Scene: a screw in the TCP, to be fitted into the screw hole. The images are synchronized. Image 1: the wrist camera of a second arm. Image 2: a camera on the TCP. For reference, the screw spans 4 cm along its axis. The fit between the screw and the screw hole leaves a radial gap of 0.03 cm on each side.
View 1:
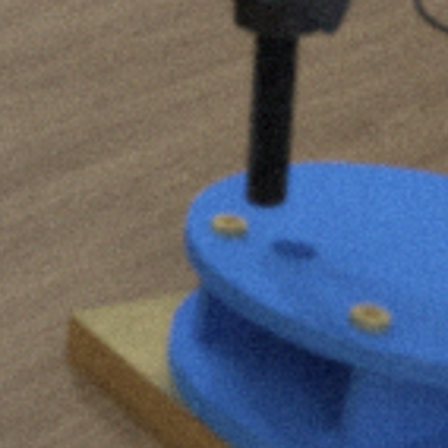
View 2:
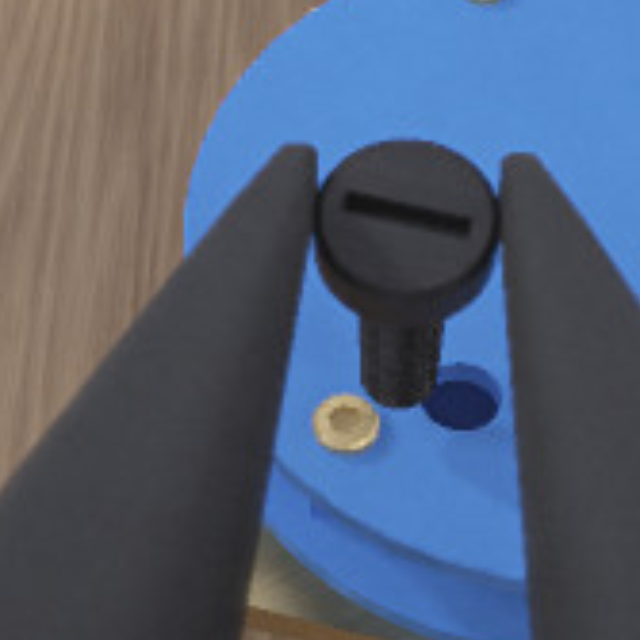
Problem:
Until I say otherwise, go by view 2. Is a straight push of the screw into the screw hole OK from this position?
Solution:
No. Tilt the screw's back end 8 degrees away from the camera, pivoting on its tip. Move the screw 0.007 m right and 0.002 m away from the camera. Then push it straight in.
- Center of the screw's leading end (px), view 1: (265, 199)
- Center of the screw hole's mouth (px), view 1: (293, 249)
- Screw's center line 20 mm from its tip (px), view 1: (273, 96)
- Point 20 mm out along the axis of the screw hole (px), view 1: (312, 145)
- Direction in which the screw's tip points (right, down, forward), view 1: [-0.05, 0.88, 0.47]
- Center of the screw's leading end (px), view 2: (398, 376)
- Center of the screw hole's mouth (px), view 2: (461, 396)
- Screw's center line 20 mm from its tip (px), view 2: (402, 304)
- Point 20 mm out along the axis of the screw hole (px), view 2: (474, 306)
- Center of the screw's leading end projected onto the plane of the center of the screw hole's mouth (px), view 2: (396, 408)
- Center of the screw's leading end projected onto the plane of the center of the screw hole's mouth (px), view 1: (259, 238)
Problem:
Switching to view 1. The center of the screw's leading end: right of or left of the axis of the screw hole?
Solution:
Left
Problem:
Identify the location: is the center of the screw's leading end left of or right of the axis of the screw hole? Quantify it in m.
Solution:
0.007 m left
